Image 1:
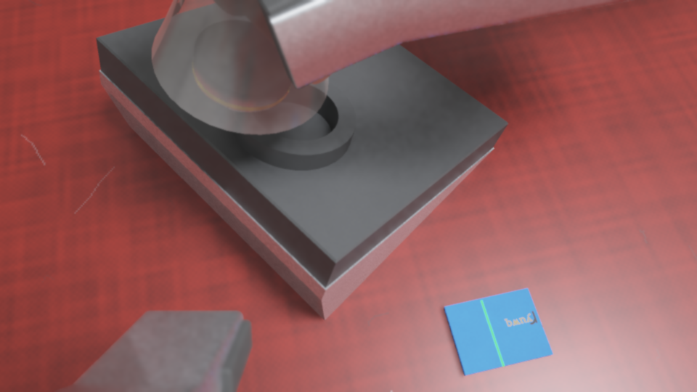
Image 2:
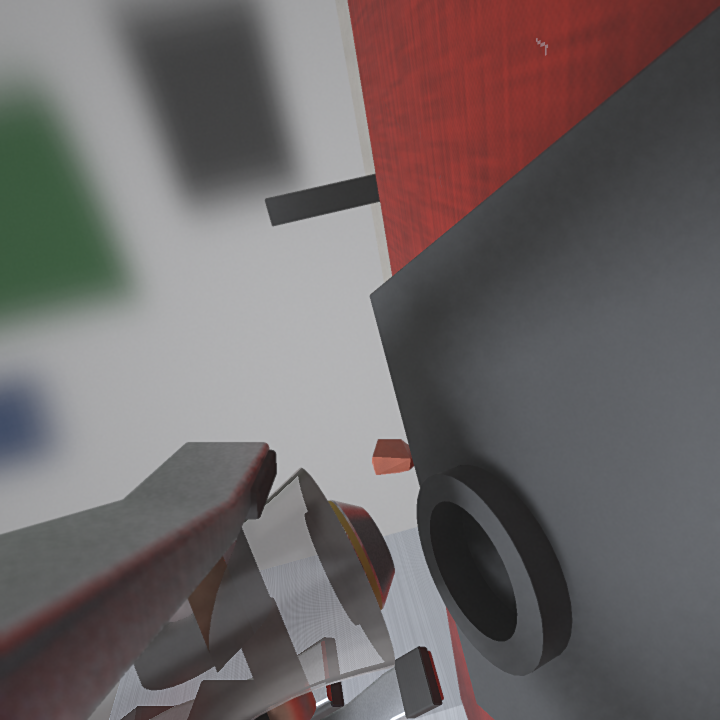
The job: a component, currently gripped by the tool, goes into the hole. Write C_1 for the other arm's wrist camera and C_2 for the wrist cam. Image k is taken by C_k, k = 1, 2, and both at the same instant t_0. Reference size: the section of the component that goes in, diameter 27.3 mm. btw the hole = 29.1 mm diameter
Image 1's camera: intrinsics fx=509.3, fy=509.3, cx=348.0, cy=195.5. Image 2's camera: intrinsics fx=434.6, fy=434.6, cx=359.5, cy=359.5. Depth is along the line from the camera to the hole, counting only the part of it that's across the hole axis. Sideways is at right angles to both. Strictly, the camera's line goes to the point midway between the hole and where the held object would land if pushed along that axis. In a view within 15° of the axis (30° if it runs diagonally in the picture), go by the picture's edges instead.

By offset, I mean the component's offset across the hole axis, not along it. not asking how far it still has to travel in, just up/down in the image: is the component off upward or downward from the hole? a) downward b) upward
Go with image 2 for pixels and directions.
b

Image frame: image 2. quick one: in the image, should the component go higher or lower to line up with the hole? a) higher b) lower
b

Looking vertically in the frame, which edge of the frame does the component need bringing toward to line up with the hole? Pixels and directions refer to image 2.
The bottom edge

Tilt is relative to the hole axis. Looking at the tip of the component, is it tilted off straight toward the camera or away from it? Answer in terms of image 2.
Toward

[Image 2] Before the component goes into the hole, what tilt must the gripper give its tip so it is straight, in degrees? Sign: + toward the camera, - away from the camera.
-6°

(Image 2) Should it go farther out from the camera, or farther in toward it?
Farther in toward the camera, 15.4 mm.

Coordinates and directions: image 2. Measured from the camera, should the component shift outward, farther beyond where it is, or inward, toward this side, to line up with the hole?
Inward

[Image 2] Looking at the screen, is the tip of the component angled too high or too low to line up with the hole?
Too high

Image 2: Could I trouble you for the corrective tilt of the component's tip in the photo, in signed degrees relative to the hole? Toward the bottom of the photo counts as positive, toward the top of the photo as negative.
+7°
